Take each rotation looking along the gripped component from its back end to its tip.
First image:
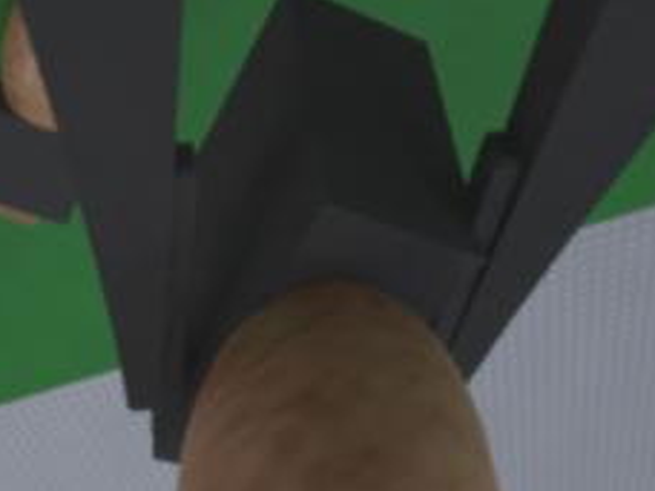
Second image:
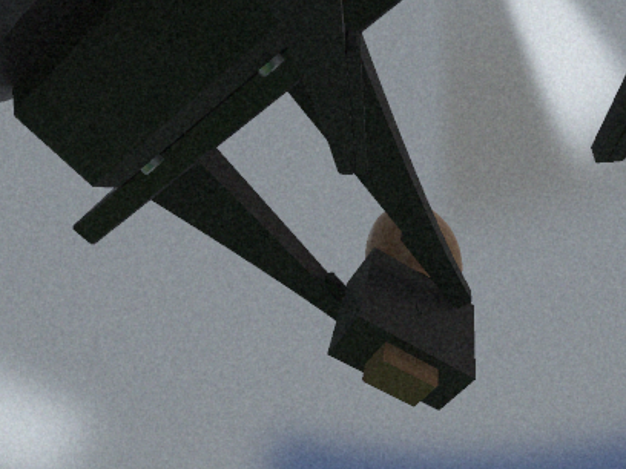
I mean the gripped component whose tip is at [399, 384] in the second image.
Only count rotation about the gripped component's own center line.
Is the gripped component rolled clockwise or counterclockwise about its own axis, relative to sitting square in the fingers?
clockwise
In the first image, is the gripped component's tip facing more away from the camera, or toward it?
away
